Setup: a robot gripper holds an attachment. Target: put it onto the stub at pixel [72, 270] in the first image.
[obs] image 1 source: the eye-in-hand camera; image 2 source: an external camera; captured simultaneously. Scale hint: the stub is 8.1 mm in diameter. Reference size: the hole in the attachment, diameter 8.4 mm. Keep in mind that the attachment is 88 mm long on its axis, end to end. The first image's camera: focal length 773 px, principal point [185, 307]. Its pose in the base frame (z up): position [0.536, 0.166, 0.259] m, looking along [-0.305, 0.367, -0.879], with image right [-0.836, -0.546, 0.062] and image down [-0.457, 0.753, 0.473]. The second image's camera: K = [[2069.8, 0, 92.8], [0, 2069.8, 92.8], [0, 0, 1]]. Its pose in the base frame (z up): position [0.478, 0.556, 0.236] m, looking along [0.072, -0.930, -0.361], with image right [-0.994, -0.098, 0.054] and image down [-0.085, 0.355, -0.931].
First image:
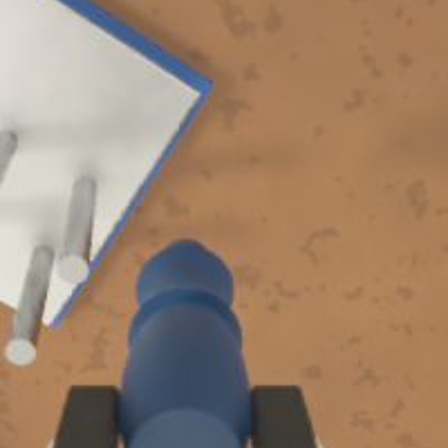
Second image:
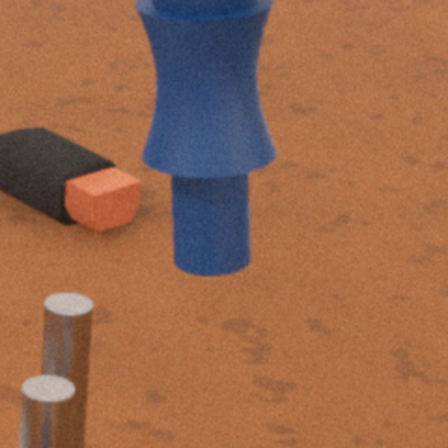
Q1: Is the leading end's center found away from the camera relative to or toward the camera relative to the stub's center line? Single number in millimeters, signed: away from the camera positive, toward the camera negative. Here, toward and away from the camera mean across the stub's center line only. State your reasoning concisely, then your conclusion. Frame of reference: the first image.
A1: The first image: leading end at [185, 263], stub at [72, 270]
The second image: leading end at [212, 261], stub at [68, 303]
Let g be the gap along the axis, d the offset away from the first image's camera, and s the offset to the right in the first image
s ≈ 28.8 mm
In the first image it looks -6.2 mm out along the axis: 0.44 g + 0.89 d - 0.15 s = -6.2
In the second image it looks 8.6 mm out along the axis: 0.89 g - 0.41 d + 0.2 s = 8.6
Solving: g = 1.8 mm, d = -3.0 mm
=> -3.0
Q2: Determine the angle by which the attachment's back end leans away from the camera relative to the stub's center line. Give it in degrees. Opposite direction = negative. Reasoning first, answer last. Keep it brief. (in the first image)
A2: If it were straight, the attachment would be seen about 25° from end-on
It's seen about 20° from end-on
Its back end leans 25 - 20 = 5° toward the camera, so its leading end points away from the camera
=> -5
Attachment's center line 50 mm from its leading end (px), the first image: [185, 348]
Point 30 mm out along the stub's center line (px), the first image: [64, 327]
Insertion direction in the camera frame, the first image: [-0.06, -0.47, 0.88]
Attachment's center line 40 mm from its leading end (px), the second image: [205, 41]
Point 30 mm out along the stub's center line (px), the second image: [78, 137]
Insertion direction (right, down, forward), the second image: [-0.05, 0.93, 0.36]
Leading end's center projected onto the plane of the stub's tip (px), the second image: [211, 271]
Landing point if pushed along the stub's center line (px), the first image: [184, 260]
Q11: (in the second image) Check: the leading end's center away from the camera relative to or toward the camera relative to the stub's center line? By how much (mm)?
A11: Away, 16.4 mm
